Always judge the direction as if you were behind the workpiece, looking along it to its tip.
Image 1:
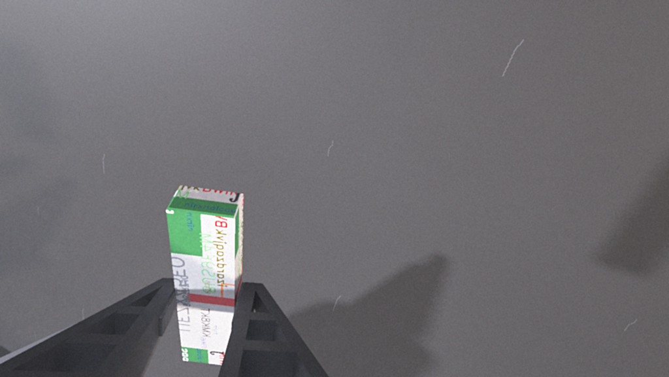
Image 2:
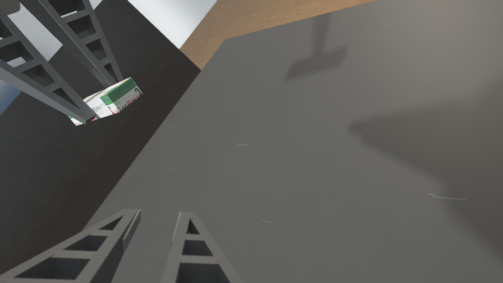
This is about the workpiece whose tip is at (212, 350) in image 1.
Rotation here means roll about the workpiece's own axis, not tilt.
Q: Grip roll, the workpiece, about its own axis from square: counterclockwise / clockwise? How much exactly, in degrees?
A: clockwise, 4.7°
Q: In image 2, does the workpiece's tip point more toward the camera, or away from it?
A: toward
